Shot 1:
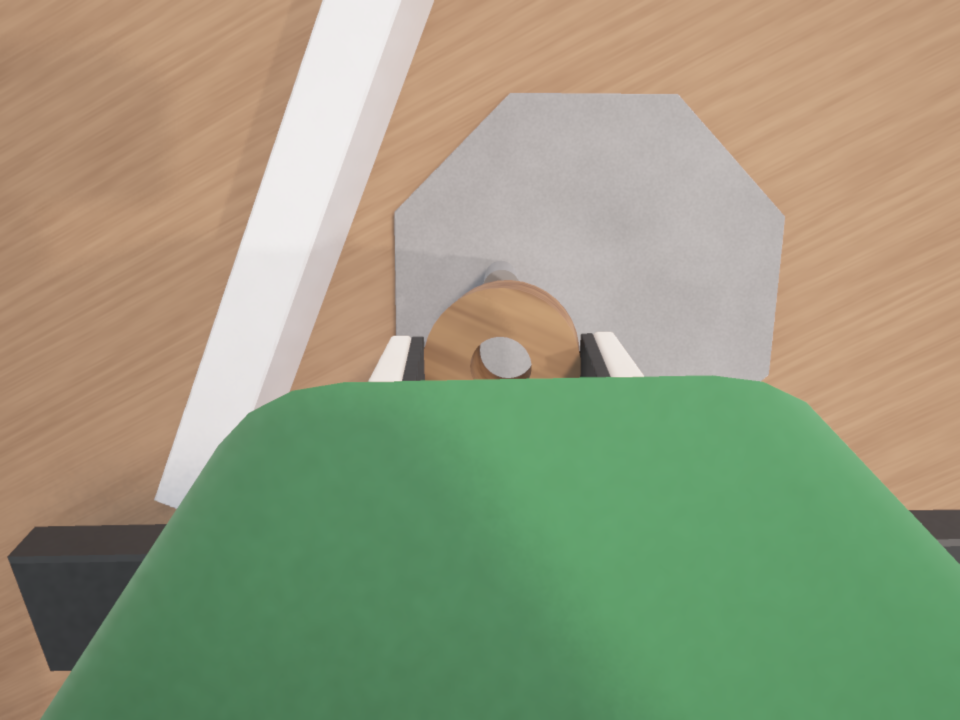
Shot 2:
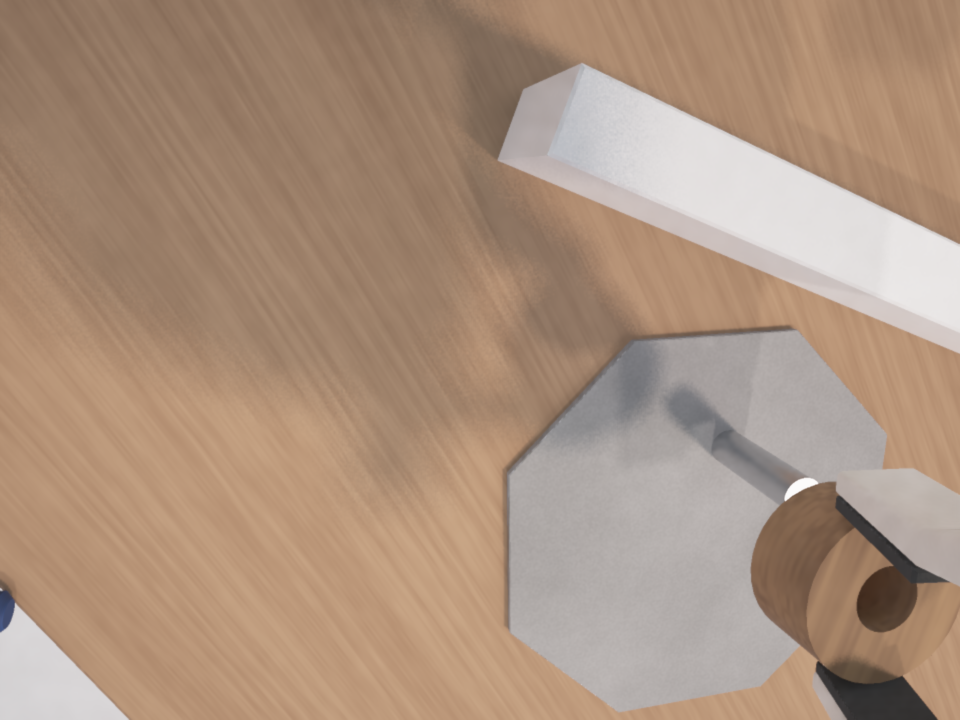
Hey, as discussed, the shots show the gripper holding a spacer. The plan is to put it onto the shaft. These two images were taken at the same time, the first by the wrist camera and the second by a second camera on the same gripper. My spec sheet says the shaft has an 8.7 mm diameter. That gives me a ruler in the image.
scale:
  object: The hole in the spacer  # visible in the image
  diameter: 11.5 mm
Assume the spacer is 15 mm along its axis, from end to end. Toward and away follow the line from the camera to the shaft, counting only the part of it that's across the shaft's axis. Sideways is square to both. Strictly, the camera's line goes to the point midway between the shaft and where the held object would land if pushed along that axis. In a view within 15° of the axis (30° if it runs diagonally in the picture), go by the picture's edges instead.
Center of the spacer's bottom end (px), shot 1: (507, 351)
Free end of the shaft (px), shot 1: (501, 288)
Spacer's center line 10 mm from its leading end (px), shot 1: (503, 361)
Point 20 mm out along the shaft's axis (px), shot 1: (502, 299)
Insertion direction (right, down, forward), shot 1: [0.02, -0.21, 0.98]
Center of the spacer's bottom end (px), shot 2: (822, 558)
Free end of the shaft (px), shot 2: (803, 497)
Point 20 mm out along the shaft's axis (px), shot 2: (873, 544)
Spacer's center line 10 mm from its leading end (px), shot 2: (862, 583)
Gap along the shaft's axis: 20 mm
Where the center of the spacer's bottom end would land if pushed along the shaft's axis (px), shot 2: (757, 508)
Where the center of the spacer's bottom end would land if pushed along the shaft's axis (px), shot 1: (506, 334)
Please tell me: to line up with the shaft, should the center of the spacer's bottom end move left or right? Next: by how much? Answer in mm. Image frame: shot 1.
1 mm left
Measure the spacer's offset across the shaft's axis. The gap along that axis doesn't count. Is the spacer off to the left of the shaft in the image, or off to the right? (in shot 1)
It's off to the right.
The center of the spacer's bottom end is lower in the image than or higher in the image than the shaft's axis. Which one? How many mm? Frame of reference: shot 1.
11 mm lower
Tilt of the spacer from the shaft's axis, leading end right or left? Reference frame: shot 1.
Right
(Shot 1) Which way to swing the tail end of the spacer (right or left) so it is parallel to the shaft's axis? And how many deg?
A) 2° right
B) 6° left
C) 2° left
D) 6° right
D
